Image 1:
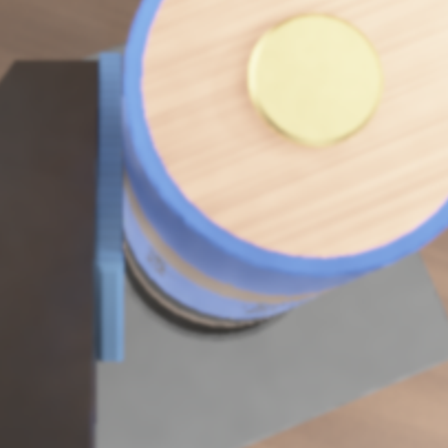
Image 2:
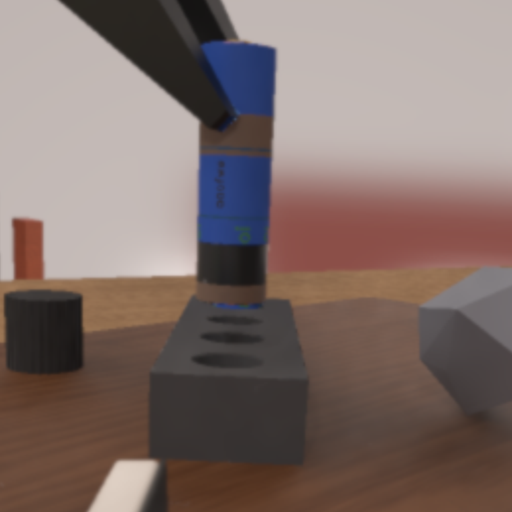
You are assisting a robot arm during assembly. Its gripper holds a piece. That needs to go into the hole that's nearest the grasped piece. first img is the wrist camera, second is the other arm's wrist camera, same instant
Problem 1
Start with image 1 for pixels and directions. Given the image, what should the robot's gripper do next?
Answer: It's lined up and straight, so guide it straight in.
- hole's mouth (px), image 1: [215, 232]
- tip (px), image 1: [226, 215]
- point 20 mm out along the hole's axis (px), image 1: [226, 212]
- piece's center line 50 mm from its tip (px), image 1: [277, 137]
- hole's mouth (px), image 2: [228, 360]
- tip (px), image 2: [230, 299]
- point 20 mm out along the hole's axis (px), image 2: [231, 294]
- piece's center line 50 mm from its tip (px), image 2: [236, 123]
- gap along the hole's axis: 18 mm
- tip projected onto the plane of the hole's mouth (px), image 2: [228, 360]
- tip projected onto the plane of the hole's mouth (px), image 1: [215, 233]
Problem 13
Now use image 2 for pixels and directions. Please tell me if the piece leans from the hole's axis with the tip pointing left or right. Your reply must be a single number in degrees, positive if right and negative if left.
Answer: 0
